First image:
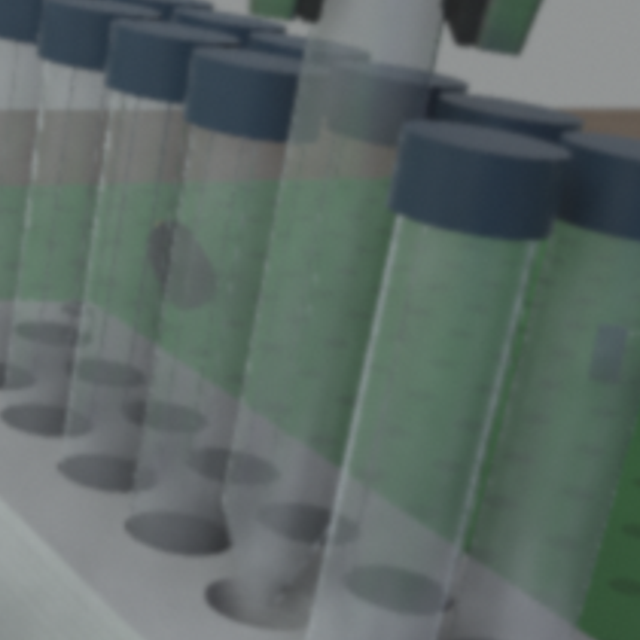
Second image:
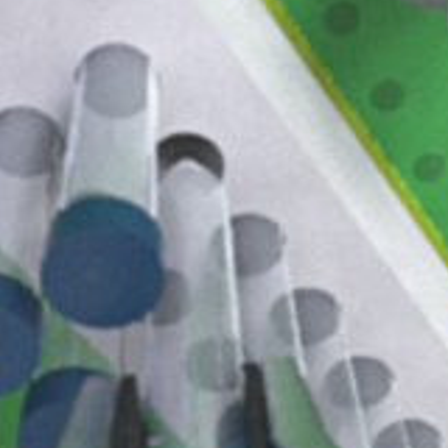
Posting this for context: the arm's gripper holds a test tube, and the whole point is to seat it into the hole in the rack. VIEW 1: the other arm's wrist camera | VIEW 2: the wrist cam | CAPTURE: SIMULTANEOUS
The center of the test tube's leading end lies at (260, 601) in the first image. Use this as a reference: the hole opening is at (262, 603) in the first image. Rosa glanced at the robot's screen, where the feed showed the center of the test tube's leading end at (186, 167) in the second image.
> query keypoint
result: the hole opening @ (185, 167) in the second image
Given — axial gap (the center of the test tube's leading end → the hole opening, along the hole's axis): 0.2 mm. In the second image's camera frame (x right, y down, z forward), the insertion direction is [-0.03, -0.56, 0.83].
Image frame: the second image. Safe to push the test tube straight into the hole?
Yes. It's lined up and straight, so guide it straight in.
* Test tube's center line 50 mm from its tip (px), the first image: (362, 94)
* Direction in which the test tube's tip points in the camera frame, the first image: [-0.14, 0.91, 0.40]
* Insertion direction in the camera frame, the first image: [-0.15, 0.91, 0.39]
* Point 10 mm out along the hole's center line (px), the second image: (186, 201)
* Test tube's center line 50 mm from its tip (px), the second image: (193, 378)
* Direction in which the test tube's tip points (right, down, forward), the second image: [-0.03, -0.55, 0.83]
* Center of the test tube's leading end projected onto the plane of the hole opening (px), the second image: (186, 167)
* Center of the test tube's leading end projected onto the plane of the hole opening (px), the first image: (260, 602)
